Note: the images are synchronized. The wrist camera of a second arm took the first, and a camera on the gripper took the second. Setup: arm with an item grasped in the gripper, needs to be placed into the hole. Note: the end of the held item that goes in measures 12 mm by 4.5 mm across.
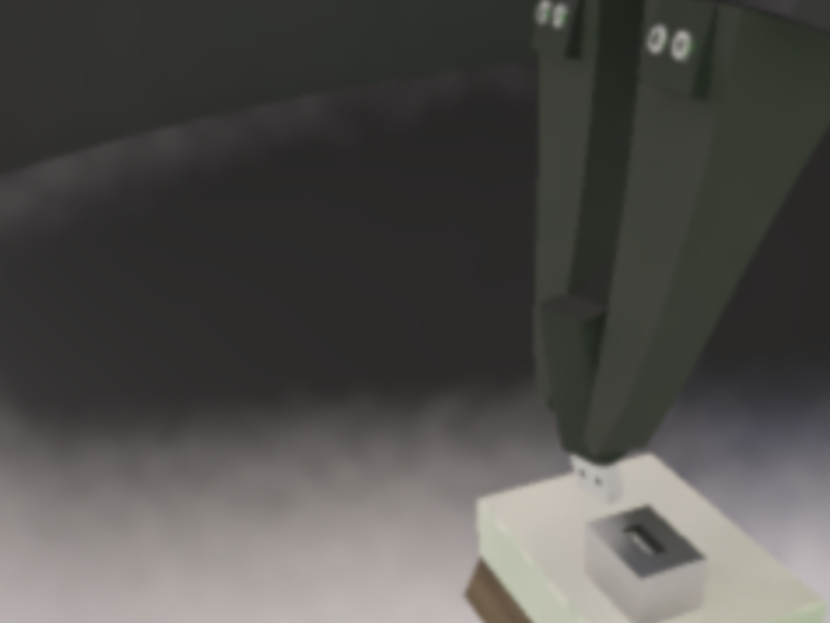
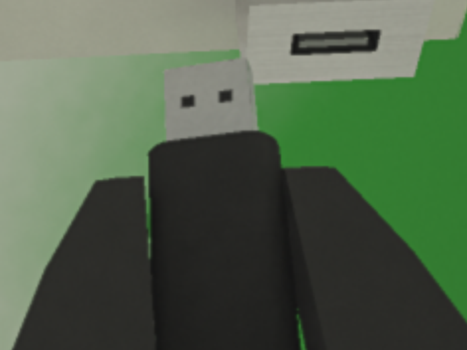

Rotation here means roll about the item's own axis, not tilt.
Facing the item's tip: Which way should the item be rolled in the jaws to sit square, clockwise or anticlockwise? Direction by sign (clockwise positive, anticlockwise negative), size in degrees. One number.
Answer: -15

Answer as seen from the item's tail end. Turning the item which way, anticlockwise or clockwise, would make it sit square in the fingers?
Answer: clockwise

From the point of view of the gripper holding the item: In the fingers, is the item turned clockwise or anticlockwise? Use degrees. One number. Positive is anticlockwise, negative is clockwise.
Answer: +15
